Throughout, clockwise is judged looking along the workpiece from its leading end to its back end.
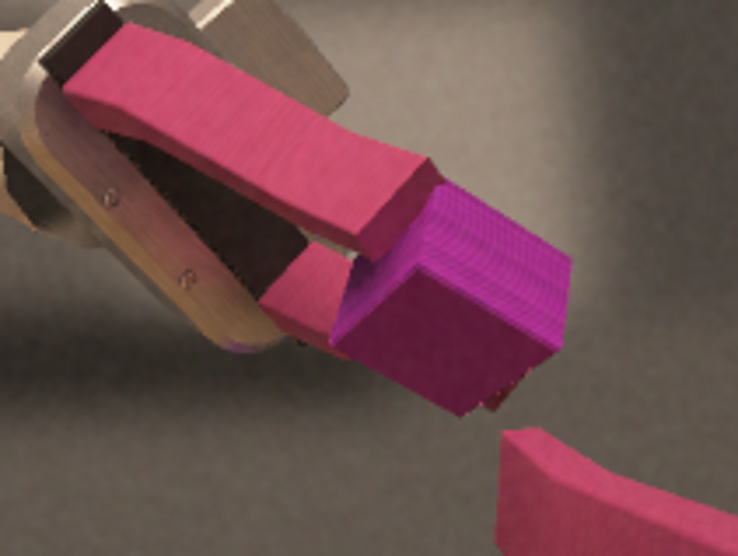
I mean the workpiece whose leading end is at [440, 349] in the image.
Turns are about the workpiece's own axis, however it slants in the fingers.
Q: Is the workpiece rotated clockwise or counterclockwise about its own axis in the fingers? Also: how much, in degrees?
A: Counterclockwise, 27°
